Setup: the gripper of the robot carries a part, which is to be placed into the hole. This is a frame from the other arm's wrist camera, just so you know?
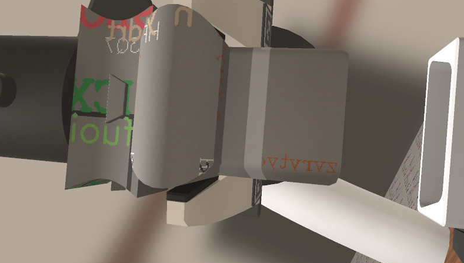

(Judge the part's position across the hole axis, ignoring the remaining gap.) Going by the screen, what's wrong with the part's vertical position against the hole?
It's high

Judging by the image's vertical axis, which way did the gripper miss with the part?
Up

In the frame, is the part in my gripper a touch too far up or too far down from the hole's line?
up
